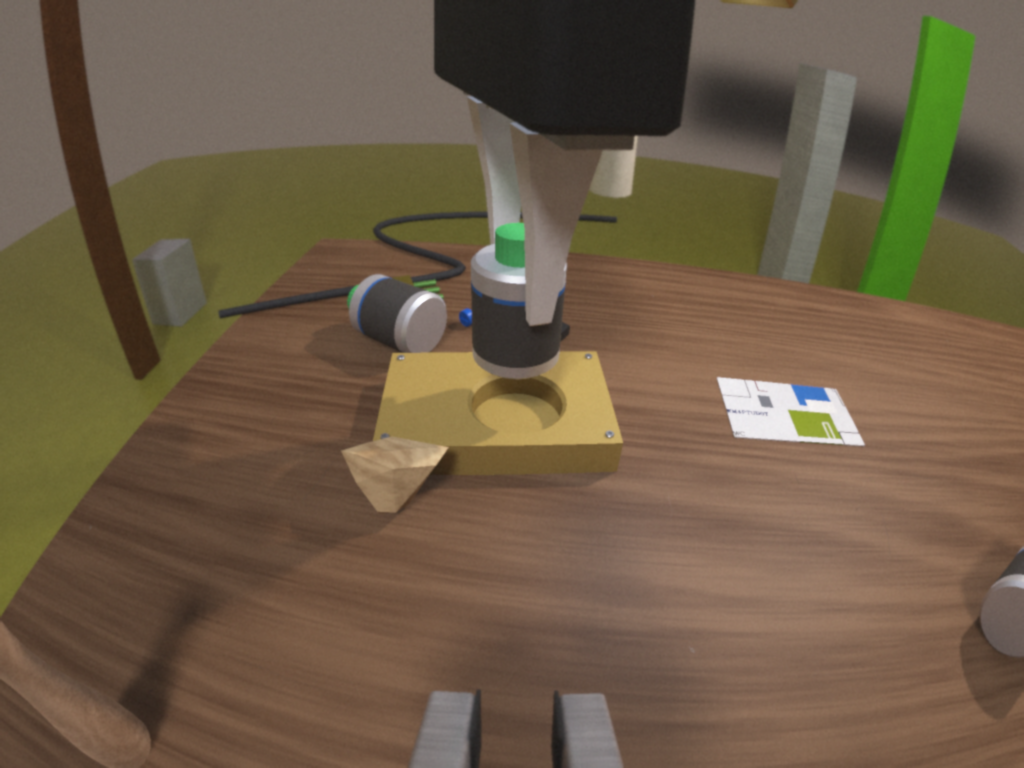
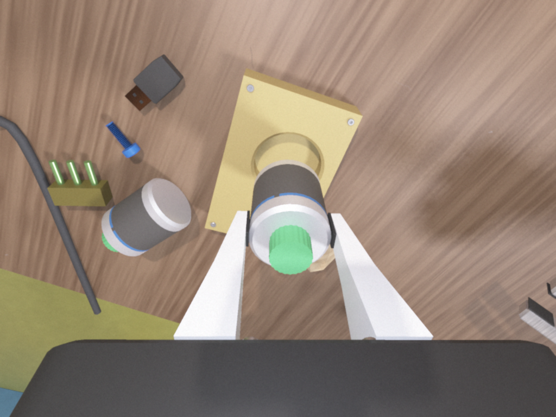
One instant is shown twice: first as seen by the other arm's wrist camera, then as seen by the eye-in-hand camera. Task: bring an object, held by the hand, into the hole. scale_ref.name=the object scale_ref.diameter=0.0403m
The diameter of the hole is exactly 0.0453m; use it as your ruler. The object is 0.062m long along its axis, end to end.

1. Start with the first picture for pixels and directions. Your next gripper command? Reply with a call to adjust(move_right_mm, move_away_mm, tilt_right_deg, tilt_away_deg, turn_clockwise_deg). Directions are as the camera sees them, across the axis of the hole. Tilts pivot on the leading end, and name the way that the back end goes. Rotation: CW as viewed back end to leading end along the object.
adjust(1.4, -0.7, 0, 0, 0)
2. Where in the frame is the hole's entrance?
[517, 400]
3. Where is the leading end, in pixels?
[515, 356]
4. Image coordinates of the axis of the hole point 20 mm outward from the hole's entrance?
[518, 367]
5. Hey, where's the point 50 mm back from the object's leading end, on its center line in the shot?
[518, 257]
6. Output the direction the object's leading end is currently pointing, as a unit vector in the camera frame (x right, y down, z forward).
[-0.02, 0.79, 0.61]
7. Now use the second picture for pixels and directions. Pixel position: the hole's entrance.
[287, 167]
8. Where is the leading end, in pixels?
[286, 188]
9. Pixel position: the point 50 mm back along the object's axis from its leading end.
[290, 241]
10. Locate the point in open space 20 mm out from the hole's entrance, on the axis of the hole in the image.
[288, 182]
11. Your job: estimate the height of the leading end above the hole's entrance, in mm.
25.9 mm
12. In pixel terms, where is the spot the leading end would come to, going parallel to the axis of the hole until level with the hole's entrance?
[285, 168]
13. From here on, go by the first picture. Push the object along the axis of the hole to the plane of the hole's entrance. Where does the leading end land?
[514, 399]
